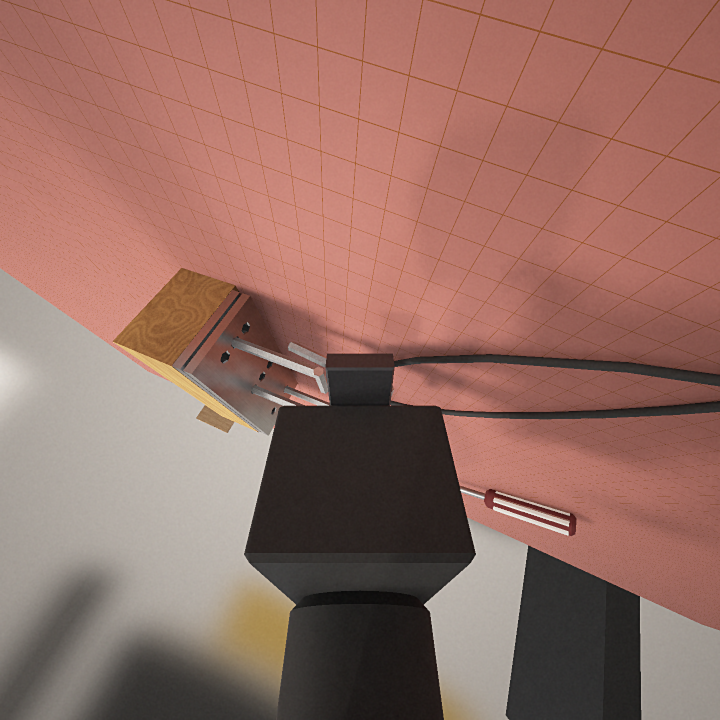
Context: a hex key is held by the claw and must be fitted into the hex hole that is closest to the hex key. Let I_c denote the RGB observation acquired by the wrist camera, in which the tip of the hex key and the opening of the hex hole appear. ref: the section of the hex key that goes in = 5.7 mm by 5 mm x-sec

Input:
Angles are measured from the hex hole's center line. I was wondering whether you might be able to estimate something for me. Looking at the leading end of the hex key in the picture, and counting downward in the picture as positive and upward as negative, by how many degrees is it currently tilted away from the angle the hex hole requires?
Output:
-5°
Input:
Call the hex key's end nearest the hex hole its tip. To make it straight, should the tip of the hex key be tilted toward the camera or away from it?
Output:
The tip should be tilted 2° away from the camera.
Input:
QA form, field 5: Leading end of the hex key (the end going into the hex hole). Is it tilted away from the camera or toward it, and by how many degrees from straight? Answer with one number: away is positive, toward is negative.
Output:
-2°
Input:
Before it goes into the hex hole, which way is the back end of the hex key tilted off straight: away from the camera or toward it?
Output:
The back end is tilted 2° away from the camera.
